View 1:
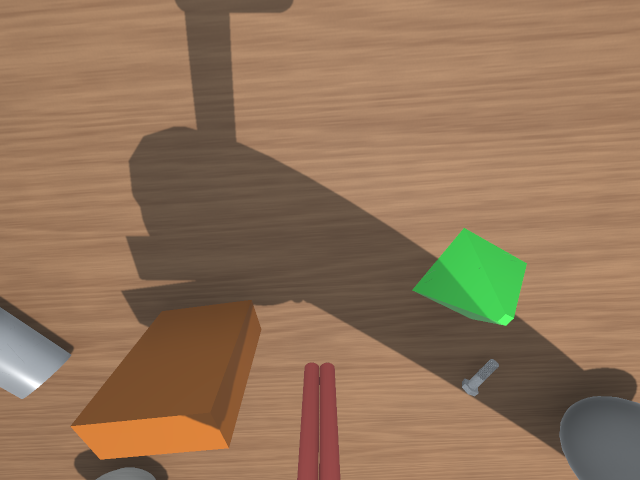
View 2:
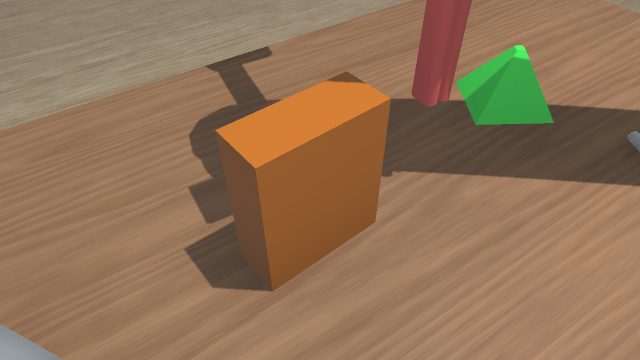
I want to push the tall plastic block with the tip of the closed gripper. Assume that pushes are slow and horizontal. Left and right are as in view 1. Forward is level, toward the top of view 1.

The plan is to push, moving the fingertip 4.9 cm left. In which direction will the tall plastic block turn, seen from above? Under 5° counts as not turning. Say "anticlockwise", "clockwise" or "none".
anticlockwise
